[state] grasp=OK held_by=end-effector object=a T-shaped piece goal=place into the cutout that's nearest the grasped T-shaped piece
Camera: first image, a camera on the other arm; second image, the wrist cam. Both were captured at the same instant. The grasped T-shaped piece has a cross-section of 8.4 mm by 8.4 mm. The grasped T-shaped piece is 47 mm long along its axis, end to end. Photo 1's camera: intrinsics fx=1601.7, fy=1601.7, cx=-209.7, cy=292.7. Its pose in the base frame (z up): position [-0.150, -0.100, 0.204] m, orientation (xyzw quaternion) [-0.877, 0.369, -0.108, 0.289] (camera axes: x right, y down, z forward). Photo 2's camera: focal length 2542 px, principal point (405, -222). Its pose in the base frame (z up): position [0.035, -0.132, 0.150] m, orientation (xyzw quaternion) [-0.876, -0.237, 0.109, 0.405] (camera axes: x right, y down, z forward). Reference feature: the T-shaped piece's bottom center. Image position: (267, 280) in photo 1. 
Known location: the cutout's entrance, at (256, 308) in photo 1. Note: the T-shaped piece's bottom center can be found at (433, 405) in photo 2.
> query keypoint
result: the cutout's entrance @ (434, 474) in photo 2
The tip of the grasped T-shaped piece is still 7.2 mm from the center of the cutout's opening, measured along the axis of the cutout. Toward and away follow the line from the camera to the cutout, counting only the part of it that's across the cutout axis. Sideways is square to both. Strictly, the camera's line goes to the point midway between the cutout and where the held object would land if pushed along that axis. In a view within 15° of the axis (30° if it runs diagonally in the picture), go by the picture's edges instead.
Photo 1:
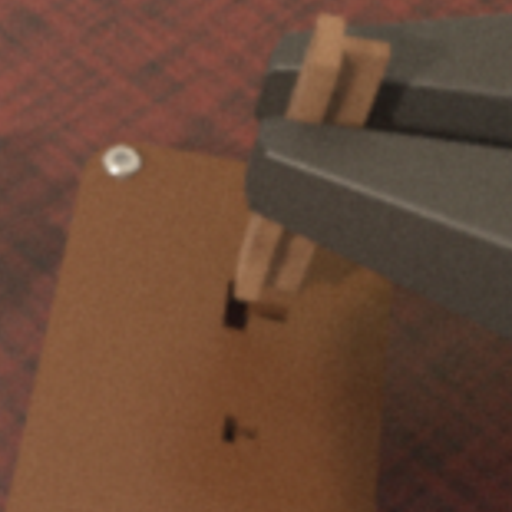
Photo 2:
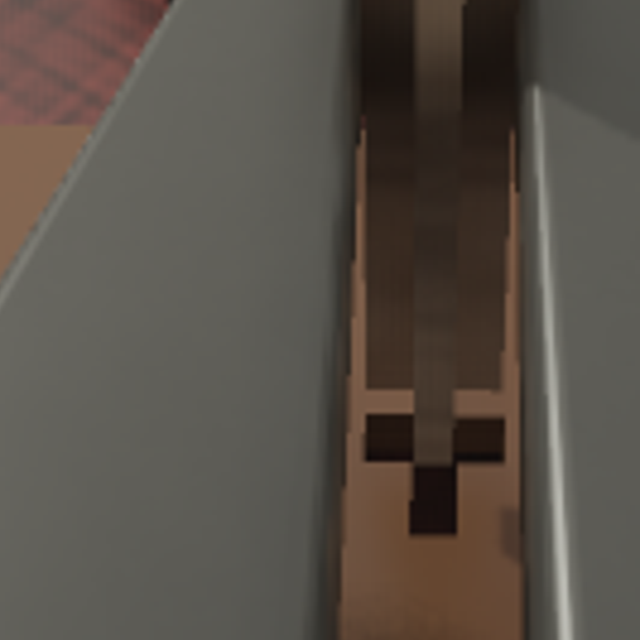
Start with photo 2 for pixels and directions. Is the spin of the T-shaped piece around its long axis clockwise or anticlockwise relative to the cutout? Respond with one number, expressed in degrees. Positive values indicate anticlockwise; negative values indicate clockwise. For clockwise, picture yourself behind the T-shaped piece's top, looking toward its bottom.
0
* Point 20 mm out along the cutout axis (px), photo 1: (288, 223)
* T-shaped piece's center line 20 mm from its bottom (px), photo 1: (300, 189)
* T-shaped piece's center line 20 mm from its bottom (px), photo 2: (436, 191)
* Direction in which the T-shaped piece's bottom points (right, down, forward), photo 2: [0.00, 0.76, 0.65]
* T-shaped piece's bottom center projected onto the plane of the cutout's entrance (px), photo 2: (432, 474)
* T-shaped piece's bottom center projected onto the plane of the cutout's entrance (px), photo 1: (256, 309)
